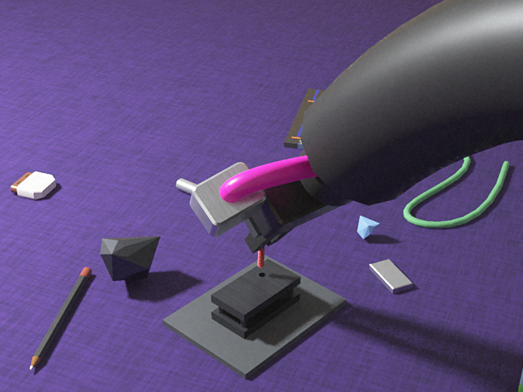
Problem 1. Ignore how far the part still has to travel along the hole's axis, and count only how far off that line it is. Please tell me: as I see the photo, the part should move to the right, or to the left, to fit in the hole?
To the right
